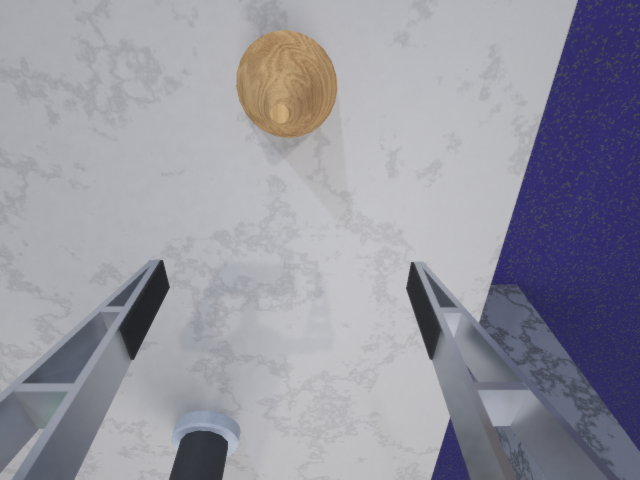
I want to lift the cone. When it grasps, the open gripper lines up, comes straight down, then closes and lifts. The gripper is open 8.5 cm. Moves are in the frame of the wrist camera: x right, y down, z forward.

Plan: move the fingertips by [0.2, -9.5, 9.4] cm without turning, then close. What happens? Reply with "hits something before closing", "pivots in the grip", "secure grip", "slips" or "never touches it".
secure grip
